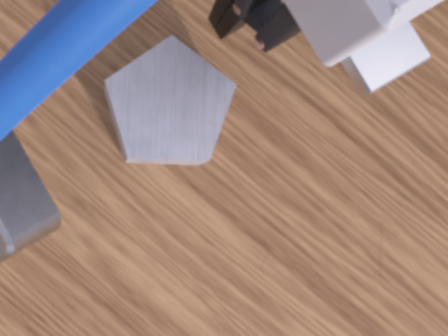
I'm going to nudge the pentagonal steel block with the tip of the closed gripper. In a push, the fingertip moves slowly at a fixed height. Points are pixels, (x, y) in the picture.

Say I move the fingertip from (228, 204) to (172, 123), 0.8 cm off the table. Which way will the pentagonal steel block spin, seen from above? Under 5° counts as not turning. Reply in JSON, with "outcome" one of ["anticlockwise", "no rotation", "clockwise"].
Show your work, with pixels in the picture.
In the picture, it goes mostly up.
The center of mass is at (166, 108).
The push's line passes through the center of mass.
Pushing up, through the center of mass, slides it with almost no turn.
Answer: {"outcome": "no rotation"}
